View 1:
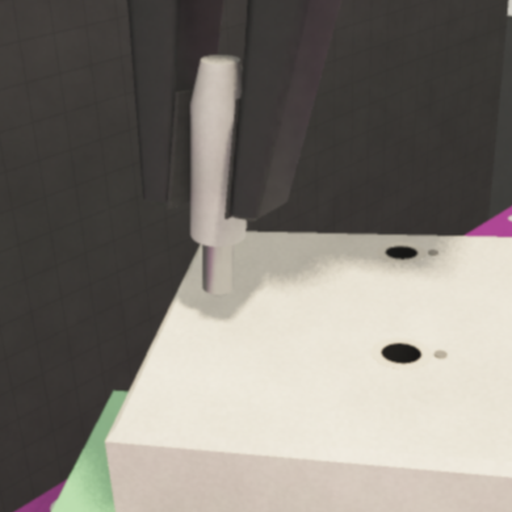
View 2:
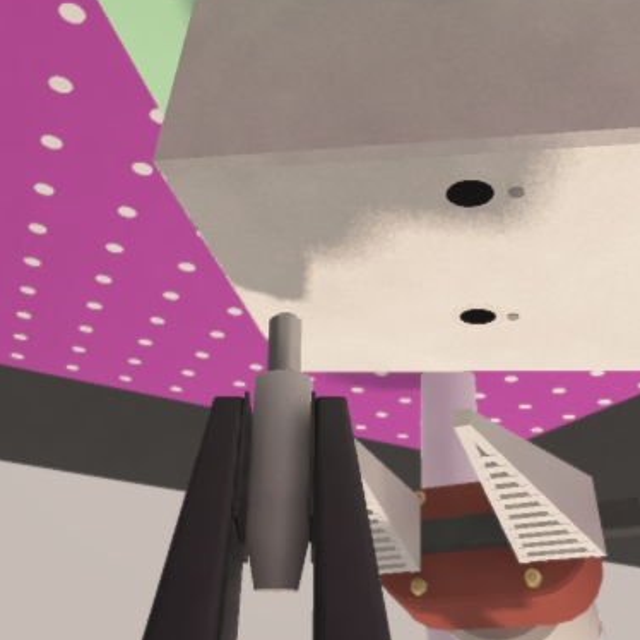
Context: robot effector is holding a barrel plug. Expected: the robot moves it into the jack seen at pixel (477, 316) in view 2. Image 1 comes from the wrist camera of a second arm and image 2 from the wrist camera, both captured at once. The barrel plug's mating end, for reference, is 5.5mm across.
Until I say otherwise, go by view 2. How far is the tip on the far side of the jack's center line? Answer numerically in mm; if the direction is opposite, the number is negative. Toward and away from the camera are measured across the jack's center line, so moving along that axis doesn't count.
-5.4
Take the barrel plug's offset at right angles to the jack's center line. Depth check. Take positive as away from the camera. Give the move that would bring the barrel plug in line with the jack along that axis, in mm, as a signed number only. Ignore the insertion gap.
+5.4
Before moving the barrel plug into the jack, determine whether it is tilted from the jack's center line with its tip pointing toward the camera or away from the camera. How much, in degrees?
0 degrees
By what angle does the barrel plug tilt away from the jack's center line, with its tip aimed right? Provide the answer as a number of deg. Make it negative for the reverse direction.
-4
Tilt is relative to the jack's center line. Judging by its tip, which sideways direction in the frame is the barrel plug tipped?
Left
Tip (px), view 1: (217, 291)
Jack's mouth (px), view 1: (401, 353)
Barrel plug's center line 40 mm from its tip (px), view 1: (220, 63)
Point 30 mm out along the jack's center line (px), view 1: (409, 174)
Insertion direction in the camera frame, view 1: [0.08, 0.89, 0.45]
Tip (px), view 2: (285, 317)
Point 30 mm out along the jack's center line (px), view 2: (486, 499)
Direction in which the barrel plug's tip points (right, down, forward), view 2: [0.00, -0.83, 0.56]
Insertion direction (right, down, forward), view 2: [0.07, -0.83, 0.56]
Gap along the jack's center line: 4.4 mm
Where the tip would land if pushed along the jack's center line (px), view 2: (288, 293)
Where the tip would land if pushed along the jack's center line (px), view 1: (219, 312)
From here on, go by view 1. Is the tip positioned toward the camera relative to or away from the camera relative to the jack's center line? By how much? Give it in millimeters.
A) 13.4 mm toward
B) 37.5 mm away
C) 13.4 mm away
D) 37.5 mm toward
C
